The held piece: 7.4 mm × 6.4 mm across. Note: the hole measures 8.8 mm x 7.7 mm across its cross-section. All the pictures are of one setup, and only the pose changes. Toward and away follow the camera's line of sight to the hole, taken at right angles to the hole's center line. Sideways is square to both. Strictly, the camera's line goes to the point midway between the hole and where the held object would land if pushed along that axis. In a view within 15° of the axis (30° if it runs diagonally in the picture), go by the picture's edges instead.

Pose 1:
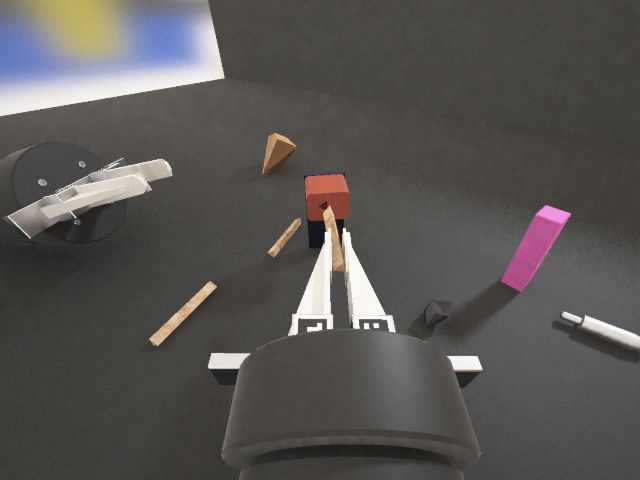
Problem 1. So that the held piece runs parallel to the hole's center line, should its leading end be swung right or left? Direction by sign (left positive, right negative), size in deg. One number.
-1.0
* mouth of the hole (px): (324, 206)
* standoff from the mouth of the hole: 14.2 mm

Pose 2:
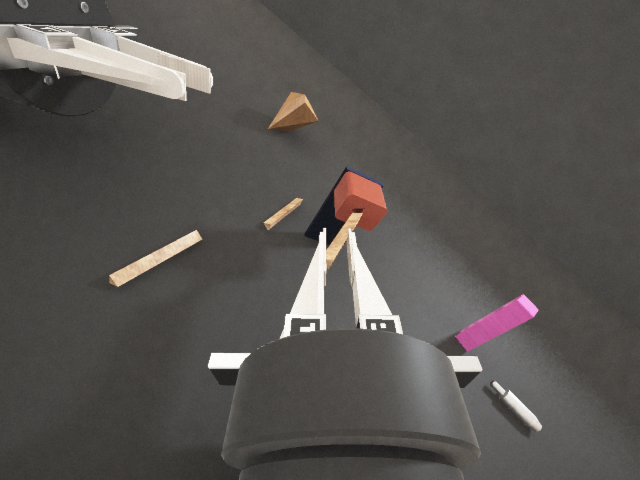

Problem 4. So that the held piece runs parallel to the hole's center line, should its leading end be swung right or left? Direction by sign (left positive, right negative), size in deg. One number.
19.1
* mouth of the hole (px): (357, 211)
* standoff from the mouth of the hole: 4.2 mm

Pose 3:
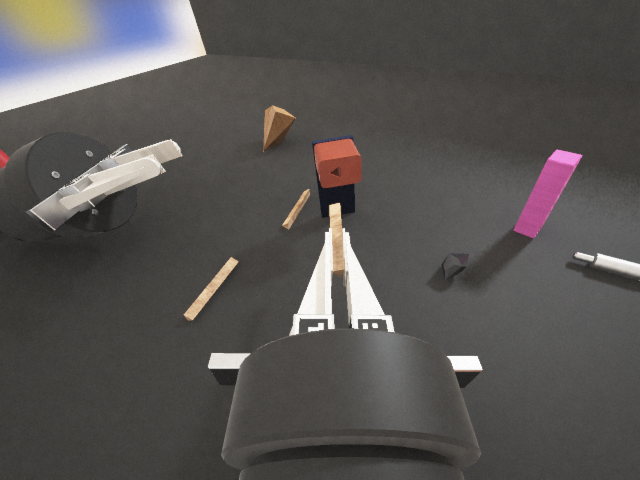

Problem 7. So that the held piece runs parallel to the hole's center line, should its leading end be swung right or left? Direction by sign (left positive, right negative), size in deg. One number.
8.3
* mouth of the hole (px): (336, 172)
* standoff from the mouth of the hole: 31.2 mm

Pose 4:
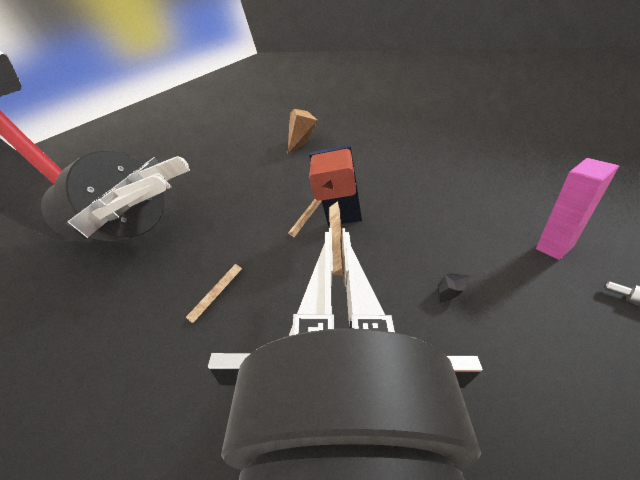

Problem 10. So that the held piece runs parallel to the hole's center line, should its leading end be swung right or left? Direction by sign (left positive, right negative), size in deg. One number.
-1.0
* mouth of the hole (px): (328, 185)
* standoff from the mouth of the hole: 21.7 mm

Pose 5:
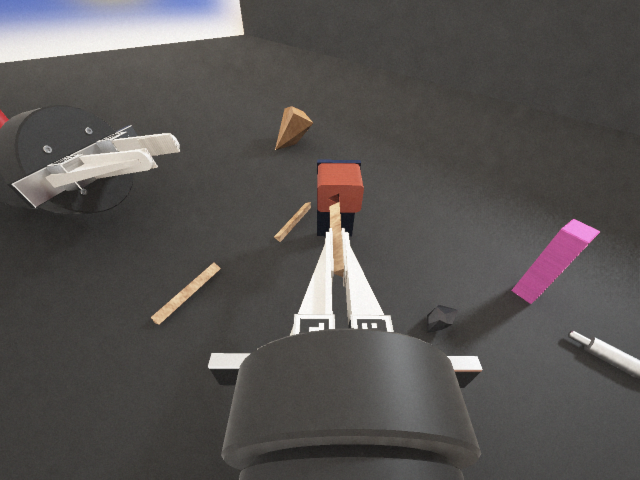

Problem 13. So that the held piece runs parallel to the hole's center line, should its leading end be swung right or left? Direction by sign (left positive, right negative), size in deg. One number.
0.0
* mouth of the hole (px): (335, 198)
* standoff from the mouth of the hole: 8.7 mm

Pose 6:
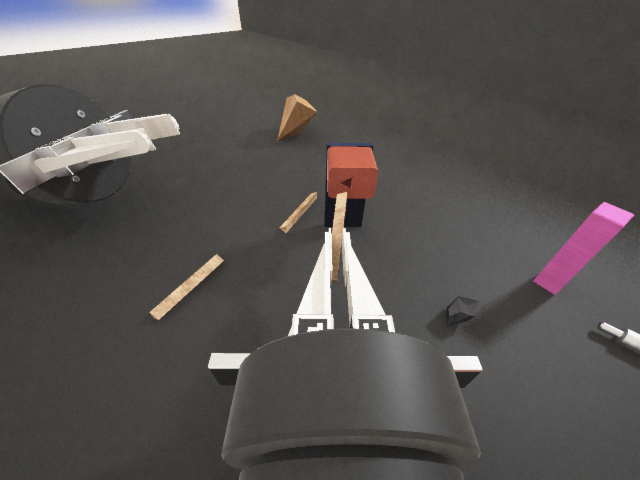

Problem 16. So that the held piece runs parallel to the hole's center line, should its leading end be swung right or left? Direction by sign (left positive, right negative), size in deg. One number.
11.3
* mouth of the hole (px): (347, 183)
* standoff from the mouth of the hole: 6.9 mm

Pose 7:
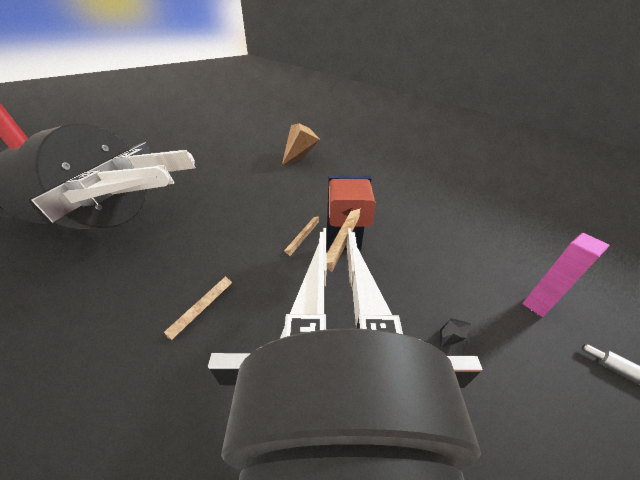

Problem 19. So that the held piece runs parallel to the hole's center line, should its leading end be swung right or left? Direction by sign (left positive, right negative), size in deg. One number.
19.2
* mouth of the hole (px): (347, 213)
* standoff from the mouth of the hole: 7.0 mm

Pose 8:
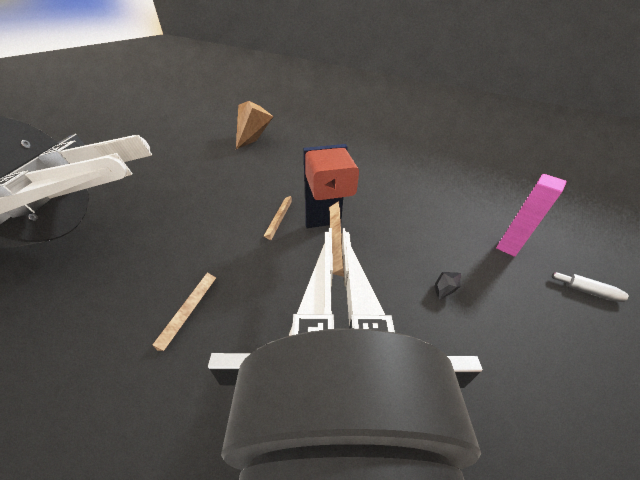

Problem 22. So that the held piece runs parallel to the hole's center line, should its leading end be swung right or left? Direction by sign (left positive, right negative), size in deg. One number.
12.4
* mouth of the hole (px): (331, 184)
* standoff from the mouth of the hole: 12.9 mm
